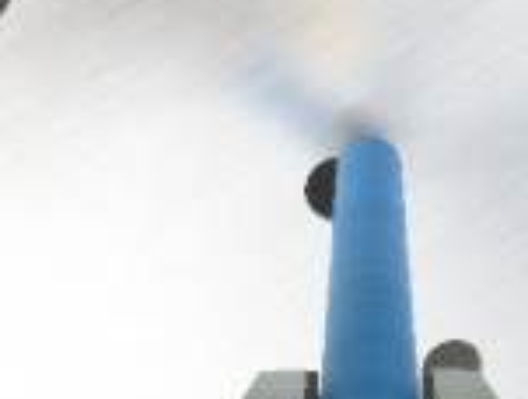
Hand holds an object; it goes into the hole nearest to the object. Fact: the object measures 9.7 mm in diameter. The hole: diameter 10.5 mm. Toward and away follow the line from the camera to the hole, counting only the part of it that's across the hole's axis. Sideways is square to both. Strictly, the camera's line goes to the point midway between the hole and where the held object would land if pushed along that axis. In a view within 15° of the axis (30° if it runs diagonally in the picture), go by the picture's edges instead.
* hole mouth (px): [338, 189]
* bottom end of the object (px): [369, 167]
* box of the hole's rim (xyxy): [304, 157, 371, 221]
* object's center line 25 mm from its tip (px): [369, 230]
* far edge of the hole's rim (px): [353, 218]
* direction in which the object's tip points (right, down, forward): [0.00, -0.40, 0.92]
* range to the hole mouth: 17.5 cm
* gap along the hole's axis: 5.0 mm
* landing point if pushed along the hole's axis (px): [364, 158]
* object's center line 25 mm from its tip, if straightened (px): [400, 221]

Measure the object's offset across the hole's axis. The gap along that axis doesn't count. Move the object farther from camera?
Yes

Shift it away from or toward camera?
Away

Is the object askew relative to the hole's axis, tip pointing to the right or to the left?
right
